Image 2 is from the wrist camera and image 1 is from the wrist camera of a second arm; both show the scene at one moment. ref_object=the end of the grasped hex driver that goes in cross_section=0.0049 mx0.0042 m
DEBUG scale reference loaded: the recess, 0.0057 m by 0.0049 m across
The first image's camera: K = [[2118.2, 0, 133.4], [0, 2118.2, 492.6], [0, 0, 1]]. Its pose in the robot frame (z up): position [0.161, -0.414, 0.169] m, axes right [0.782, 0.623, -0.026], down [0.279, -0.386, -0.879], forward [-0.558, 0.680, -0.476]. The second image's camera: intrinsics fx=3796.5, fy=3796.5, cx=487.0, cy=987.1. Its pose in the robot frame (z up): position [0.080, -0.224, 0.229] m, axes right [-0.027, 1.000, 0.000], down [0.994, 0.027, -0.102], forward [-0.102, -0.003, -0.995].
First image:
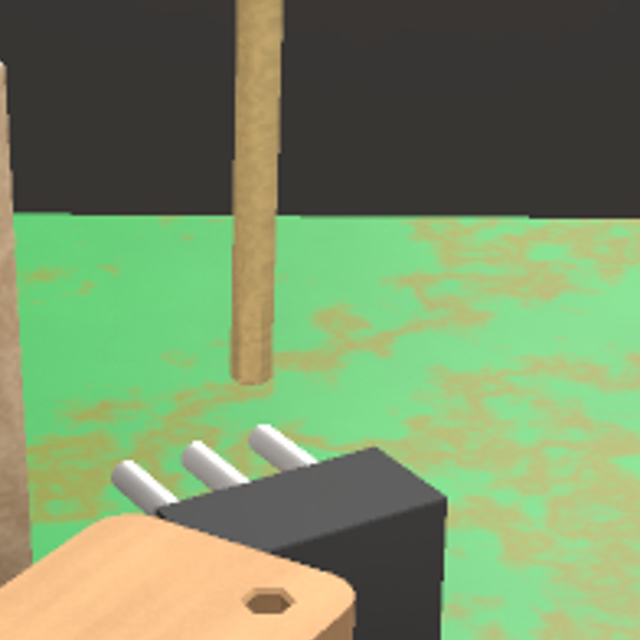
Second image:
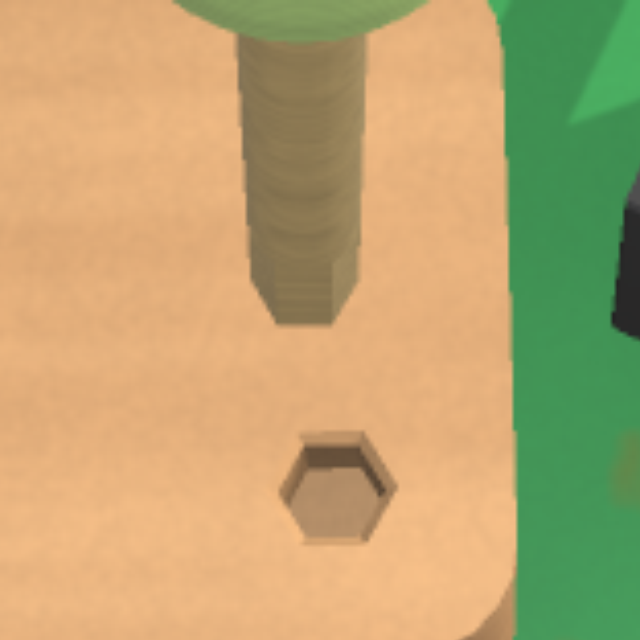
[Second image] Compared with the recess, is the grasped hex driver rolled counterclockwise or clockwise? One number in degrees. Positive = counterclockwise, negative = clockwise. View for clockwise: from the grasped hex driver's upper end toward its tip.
-2

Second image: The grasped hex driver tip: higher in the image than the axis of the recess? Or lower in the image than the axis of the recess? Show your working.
Tip at (304, 282), recess at (331, 488)
Gap along the axis ≈ 29.2 mm
Pushed straight in, it lands at (331, 441)
Its miss has a component of 47.3 px up in the image
Scale that way ≈ 18.65 px/mm
Offset = 47.3 / 18.65 = 2.5 mm
So: higher
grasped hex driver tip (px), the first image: (250, 379)
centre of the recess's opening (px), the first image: (268, 600)
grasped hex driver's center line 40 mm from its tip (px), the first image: (259, 37)
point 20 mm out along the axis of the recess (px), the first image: (268, 455)
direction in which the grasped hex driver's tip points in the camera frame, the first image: [0.00, 0.90, 0.44]
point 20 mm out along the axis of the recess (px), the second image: (314, 390)
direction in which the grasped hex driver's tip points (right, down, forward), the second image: [-0.04, 0.11, 0.99]
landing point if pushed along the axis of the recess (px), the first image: (250, 594)
